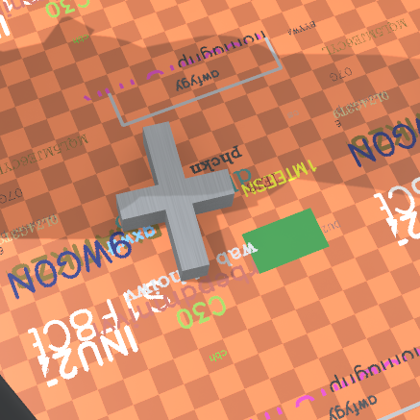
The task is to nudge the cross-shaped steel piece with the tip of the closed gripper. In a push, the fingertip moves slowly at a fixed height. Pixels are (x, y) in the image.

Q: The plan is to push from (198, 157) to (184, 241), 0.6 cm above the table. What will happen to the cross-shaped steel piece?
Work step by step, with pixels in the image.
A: In the image, it goes mostly down.
The center of mass is at (174, 200).
The push's line passes right of the center of mass.
Pushing down, right of the center of mass, turns it clockwise.
Answer: It slides, and turns clockwise by about 45° (seen from above).
